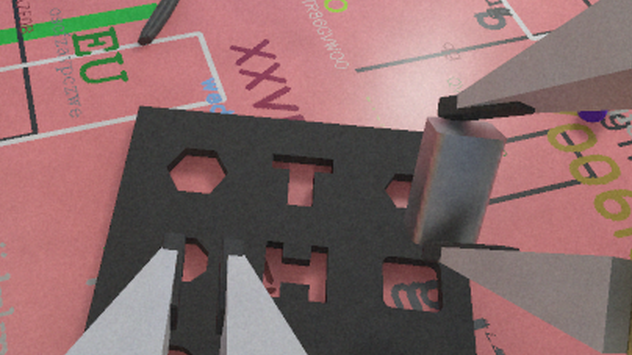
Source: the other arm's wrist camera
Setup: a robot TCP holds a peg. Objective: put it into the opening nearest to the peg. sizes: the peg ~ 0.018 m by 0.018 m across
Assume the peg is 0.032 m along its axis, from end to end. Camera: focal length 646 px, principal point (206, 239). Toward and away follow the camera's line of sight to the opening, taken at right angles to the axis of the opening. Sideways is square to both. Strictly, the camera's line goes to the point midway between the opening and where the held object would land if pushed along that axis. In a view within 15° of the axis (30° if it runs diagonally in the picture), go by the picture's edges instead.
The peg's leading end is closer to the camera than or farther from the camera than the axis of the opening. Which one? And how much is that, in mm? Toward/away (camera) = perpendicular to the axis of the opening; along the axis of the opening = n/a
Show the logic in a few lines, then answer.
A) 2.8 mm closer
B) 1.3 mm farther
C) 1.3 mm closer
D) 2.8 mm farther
Lower end at (438, 233), opening at (412, 283)
Gap along the axis ≈ 28.7 mm
Pushed straight in, it lands at (412, 279)
Its miss has a component of 3.4 px farther from the camera
Scale that way ≈ 2.57 px/mm
Offset = 3.4 / 2.57 = 1.3 mm
So: B
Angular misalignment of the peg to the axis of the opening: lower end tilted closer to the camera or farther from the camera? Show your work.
If it were straight, the peg would be seen about 37° from end-on
It's seen about 68° from end-on
Its upper end leans 68 - 37 = 31° farther from the camera, so its lower end points closer to the camera
So: Closer
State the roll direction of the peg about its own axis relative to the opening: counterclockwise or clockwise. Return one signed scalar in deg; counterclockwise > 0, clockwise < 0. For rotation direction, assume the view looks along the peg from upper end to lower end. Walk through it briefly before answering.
Across its lower end, its midline runs from (407, 230) to (469, 237)
Matched to the opening, that would run from (407, 230) to (469, 237)
So it's rolled about 0°
So: 0
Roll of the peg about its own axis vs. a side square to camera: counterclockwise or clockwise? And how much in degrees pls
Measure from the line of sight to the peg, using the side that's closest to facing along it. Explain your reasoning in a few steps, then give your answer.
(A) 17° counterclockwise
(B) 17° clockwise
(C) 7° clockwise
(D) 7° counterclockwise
Across its lower end, its midline runs from (407, 230) to (469, 237)
Square to the camera, that would run from (407, 226) to (470, 240)
So it's rolled about 17° counterclockwise
So: A
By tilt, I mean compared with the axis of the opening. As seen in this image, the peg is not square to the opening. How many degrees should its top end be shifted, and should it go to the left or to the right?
14 degrees, to the right
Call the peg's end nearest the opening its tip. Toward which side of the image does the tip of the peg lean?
Right
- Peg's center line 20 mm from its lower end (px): (454, 169)
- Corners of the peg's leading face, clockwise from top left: (402, 218), (462, 224), (477, 251), (412, 243)
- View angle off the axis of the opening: 32°
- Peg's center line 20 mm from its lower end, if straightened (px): (460, 194)
